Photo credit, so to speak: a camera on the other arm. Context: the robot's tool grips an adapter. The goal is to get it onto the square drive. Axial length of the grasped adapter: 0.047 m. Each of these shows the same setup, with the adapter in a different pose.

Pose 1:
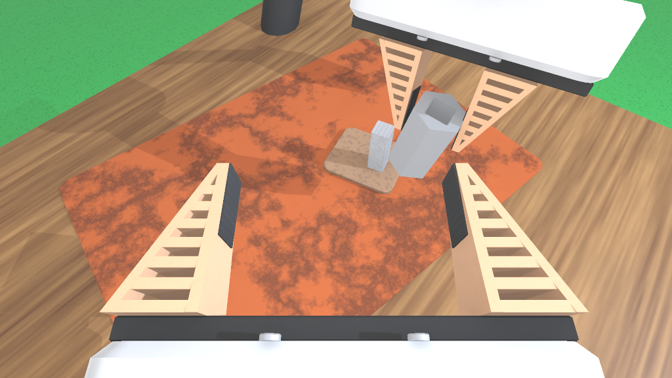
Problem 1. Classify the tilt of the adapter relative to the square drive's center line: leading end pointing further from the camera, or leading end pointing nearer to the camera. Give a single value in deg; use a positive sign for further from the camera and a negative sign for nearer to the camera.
+4
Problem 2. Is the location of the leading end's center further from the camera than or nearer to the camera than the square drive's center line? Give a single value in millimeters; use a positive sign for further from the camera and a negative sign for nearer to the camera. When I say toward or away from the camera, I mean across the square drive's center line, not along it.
-26
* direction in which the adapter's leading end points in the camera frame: [-0.14, 0.45, 0.88]

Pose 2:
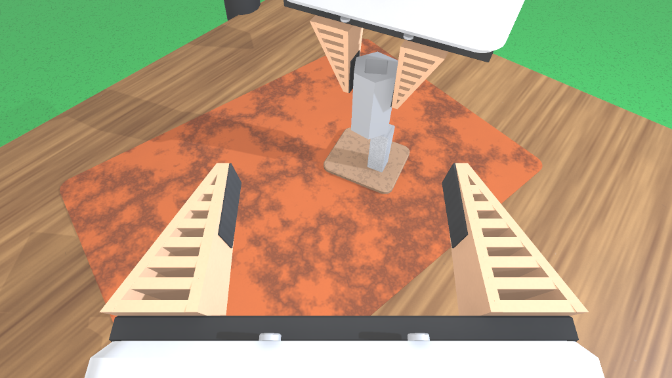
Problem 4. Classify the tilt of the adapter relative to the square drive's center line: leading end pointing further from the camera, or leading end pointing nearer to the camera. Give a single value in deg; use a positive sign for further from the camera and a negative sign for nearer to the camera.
0
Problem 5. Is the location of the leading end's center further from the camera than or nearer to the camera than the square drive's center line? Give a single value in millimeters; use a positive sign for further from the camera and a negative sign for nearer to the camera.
+3
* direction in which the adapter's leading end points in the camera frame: [0.00, 0.55, 0.83]

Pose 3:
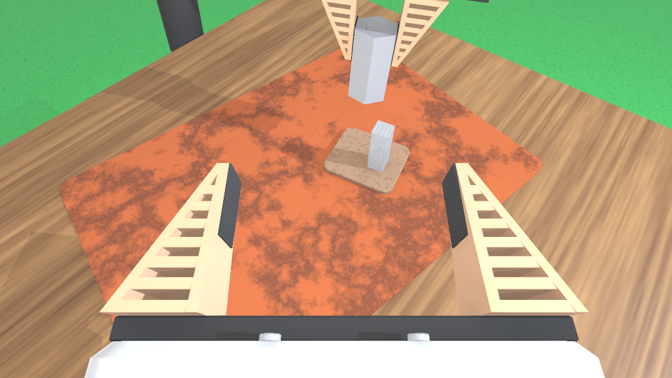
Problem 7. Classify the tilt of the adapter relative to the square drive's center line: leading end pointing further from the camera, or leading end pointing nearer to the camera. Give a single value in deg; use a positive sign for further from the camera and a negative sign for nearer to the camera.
-6
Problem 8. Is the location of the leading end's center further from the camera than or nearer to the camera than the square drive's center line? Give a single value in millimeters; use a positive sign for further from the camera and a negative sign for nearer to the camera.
+25
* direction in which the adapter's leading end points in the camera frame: [-0.06, 0.63, 0.78]

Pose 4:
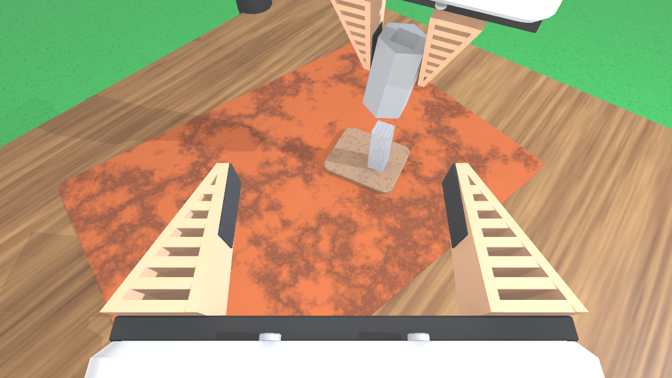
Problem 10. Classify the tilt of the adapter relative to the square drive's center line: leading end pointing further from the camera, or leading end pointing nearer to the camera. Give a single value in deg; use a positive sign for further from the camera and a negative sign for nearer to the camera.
+2
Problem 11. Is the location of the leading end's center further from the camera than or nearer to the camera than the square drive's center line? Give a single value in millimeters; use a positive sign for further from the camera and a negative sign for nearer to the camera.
+1
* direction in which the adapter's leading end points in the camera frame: [-0.11, 0.51, 0.85]

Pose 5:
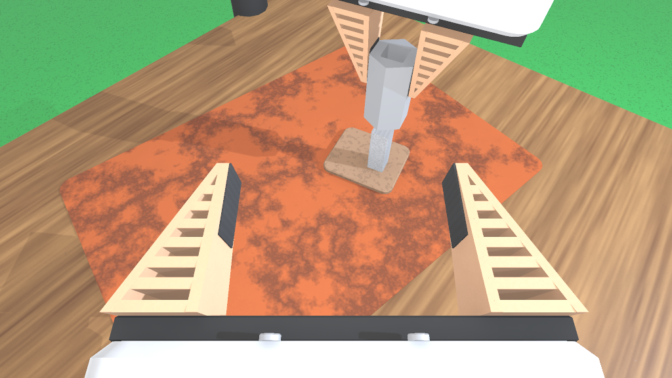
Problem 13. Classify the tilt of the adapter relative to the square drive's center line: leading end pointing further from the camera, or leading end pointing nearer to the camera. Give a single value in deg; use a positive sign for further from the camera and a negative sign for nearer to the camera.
0
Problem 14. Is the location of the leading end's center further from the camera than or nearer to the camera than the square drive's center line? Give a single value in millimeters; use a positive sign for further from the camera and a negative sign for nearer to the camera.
0
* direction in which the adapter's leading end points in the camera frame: [0.00, 0.55, 0.83]

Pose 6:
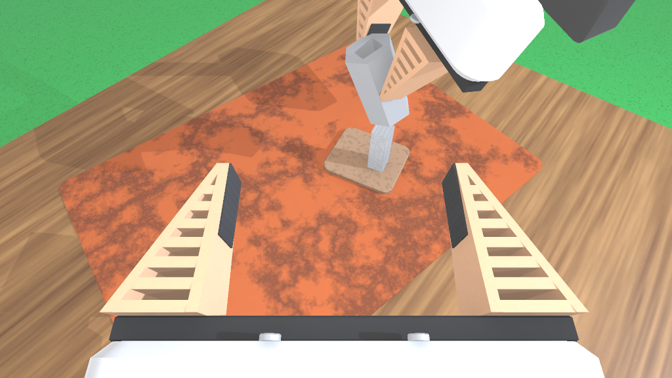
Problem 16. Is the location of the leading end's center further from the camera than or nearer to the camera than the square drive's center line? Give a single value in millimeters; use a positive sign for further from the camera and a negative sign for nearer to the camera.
-1
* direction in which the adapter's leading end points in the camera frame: [0.37, 0.56, 0.74]

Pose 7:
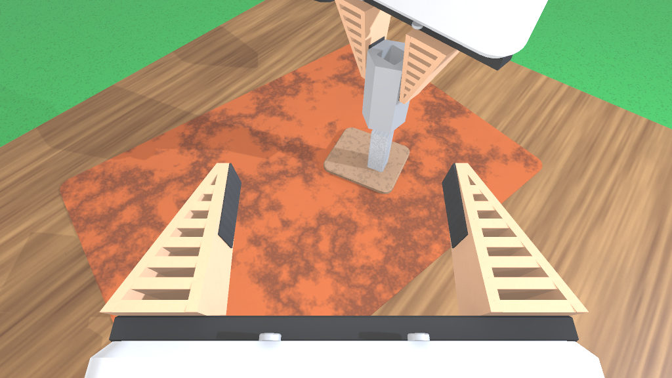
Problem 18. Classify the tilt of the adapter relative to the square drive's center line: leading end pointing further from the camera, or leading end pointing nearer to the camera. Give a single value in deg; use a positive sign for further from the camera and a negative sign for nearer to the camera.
0
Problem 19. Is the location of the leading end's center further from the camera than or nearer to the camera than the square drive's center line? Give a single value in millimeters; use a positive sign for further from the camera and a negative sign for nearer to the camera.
-1
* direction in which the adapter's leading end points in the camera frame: [0.00, 0.55, 0.83]
